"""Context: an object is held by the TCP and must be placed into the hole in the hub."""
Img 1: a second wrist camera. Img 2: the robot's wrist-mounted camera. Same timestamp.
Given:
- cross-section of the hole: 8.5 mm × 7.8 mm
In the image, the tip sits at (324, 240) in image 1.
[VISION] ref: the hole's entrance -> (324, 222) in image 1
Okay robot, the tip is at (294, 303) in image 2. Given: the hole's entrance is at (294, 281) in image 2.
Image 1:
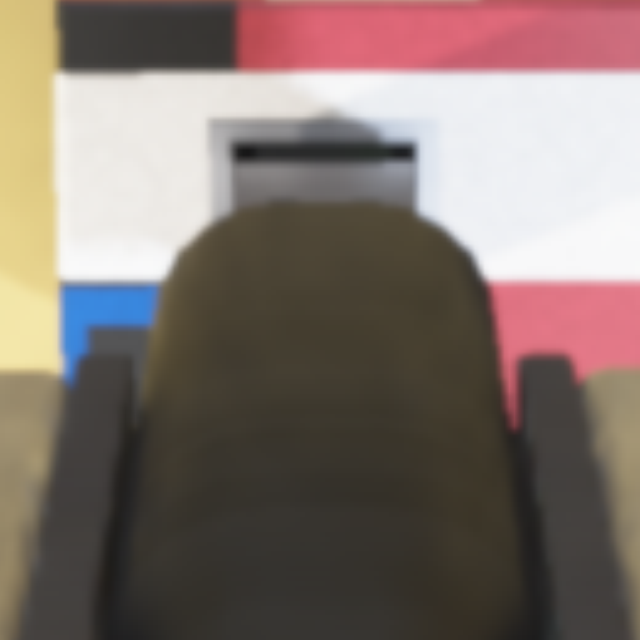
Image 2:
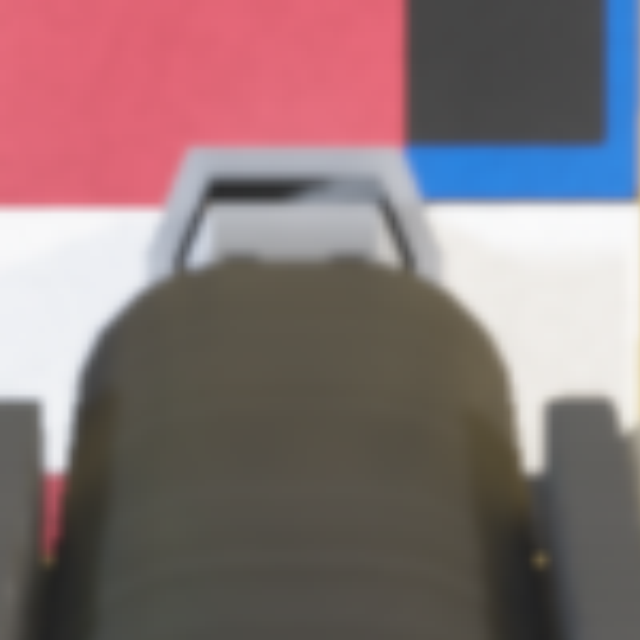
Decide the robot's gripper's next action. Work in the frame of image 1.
It's lined up and straight, so slide it straight in.
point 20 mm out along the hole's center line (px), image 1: (325, 410)
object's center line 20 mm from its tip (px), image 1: (324, 434)
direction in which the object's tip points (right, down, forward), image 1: [-0.01, -0.16, 0.99]
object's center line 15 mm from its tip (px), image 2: (294, 490)
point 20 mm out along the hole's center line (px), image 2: (292, 535)
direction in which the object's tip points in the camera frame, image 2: [-0.01, -0.16, 0.99]
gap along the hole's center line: 2 mm
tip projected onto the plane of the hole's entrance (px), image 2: (294, 280)
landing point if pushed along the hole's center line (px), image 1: (324, 223)
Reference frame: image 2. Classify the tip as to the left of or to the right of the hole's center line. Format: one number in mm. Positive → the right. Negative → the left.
0
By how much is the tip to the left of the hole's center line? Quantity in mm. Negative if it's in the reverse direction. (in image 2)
0
